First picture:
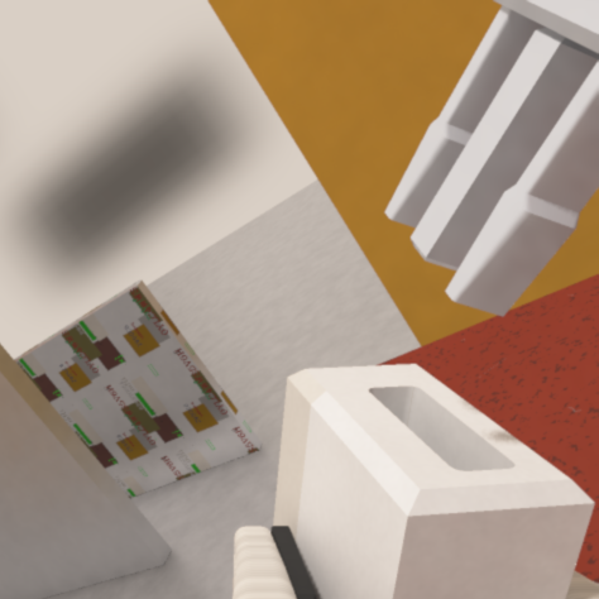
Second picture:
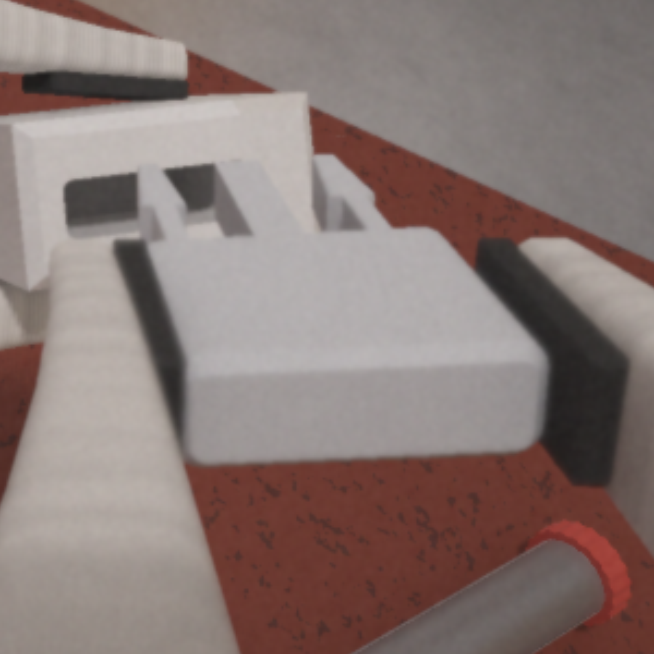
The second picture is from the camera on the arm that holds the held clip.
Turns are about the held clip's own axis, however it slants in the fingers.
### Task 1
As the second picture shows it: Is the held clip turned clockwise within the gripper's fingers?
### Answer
No

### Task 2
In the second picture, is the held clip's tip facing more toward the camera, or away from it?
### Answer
Away

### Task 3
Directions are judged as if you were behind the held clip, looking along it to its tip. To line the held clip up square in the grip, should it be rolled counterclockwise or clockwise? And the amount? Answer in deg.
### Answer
Clockwise, 3°
